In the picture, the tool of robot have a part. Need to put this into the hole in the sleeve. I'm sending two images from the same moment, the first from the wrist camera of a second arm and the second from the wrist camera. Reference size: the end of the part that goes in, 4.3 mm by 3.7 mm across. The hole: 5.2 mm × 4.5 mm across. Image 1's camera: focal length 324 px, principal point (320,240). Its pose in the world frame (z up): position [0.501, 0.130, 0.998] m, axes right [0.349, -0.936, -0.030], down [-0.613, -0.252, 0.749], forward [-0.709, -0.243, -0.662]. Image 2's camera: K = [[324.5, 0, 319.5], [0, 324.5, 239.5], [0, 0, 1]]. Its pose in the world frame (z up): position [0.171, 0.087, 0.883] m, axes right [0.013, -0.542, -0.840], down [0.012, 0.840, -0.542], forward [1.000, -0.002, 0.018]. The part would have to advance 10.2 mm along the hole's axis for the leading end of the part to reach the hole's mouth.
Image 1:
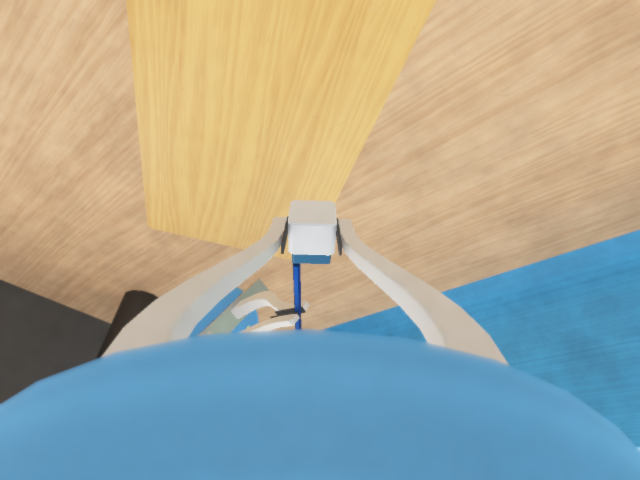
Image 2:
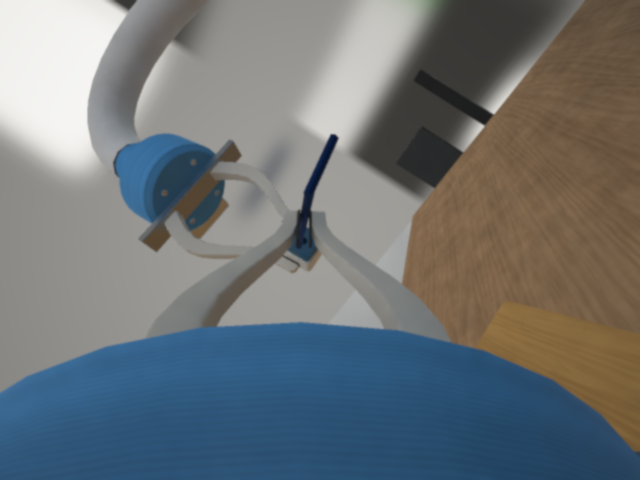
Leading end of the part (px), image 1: (296,263)
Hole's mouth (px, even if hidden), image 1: (311,251)
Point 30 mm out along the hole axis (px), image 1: (310,293)
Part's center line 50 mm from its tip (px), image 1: (297,314)
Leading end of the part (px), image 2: (298,246)
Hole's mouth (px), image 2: (303,240)
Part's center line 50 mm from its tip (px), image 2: (304,215)
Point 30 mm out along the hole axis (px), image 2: (300,220)
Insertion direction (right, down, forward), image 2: [0.01, 0.38, 0.93]
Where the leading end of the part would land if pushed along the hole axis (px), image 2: (299,252)
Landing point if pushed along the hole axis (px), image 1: (296,248)
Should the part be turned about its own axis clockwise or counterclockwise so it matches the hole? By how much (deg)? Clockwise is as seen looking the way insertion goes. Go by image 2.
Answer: Can't tell exactly from this view: somewhere between 40.0 degrees clockwise and 7.0 degrees clockwise. A closer look or another angle would help.
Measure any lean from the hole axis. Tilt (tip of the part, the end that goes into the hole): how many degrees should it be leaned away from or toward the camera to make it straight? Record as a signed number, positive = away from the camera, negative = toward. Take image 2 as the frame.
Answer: -5.8°
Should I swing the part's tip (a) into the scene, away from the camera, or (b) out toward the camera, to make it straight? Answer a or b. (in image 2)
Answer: b
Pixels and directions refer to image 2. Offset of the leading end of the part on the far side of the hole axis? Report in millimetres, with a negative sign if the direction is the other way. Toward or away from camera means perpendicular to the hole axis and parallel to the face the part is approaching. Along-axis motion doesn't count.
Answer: -7.1
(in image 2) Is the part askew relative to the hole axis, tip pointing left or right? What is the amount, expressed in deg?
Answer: Left, 6.5 degrees
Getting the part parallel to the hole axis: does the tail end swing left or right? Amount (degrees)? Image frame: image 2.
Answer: Left, 6.5 degrees
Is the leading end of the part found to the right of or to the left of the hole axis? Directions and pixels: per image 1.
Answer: Left
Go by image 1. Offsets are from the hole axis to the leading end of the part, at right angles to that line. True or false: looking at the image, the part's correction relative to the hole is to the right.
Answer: True
